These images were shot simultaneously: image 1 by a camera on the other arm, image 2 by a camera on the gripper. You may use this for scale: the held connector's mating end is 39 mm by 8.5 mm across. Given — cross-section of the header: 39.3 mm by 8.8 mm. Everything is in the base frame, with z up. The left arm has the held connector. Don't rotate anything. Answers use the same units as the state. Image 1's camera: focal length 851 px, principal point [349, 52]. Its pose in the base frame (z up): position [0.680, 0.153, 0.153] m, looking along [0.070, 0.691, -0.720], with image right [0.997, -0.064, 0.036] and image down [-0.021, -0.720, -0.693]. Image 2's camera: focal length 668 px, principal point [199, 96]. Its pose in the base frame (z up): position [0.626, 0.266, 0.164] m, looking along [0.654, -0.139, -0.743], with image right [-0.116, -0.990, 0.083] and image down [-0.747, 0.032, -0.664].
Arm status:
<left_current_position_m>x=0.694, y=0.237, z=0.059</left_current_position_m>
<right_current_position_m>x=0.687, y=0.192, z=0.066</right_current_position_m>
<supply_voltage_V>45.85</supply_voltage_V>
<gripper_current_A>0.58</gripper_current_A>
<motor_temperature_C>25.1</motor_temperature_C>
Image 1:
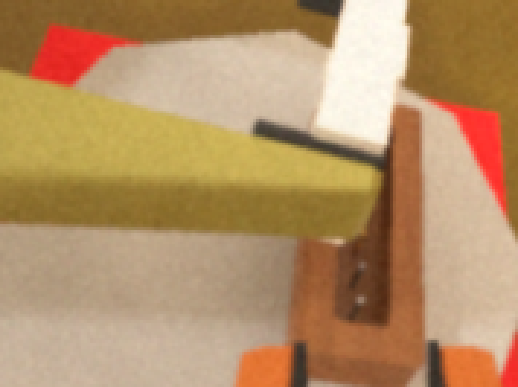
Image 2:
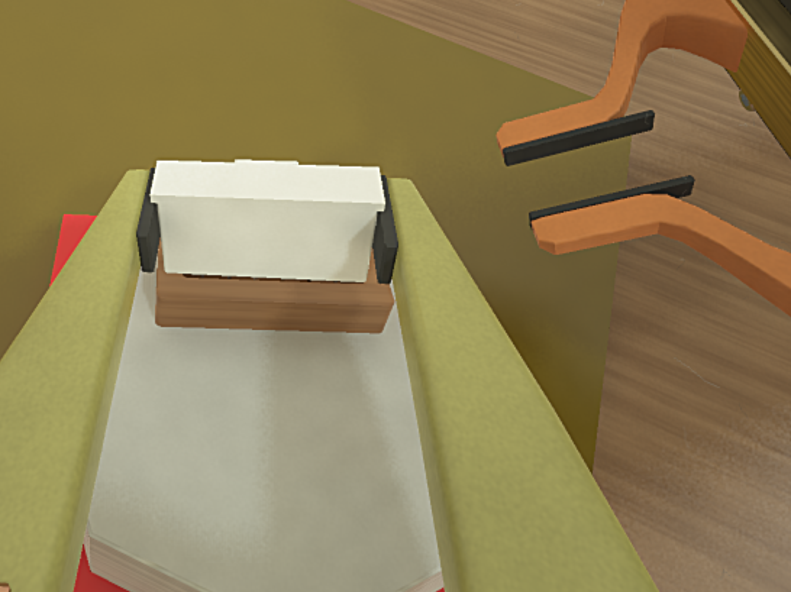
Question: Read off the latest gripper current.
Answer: 0.58 A
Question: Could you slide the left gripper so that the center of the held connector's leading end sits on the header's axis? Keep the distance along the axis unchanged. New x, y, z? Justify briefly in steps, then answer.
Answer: Now at x=0.694, y=0.237, z=0.059
Move by x=0.008, y=-0.005, z=-0.002
x: 0.694 + 0.008 = 0.702
y: 0.237 - 0.005 = 0.232
z: 0.059 - 0.002 = 0.057
So: x=0.702, y=0.232, z=0.057
